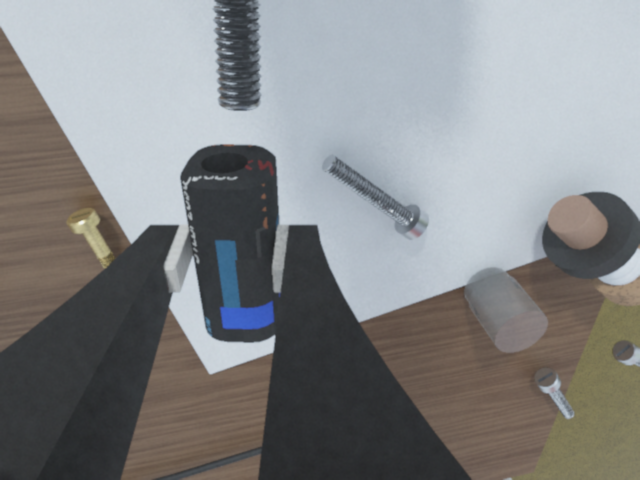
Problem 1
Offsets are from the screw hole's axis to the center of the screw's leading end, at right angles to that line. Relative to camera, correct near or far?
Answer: Far
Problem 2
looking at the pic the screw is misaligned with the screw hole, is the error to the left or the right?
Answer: to the right
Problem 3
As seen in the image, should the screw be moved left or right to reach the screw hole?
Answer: Left
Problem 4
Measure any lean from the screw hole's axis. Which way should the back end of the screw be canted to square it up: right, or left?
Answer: It should be canted left.
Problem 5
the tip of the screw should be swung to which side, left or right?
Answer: right
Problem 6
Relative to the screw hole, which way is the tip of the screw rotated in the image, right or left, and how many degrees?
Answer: Left, 3 degrees
